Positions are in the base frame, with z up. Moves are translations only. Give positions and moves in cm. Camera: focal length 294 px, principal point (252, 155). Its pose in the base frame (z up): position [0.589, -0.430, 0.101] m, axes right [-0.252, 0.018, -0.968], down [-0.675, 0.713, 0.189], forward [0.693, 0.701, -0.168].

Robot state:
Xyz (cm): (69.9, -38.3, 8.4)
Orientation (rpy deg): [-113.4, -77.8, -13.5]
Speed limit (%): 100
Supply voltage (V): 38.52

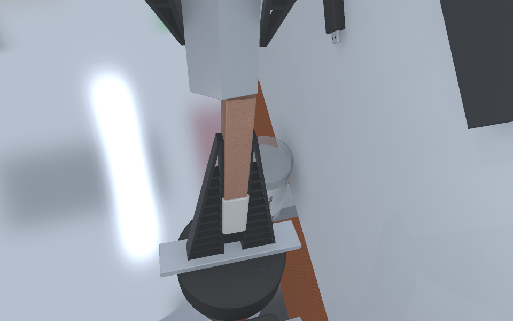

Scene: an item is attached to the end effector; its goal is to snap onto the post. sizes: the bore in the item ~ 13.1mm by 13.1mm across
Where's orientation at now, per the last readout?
[-113.4, -77.8, -13.5]
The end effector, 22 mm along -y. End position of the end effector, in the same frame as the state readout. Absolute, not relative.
(69.9, -40.5, 8.4)
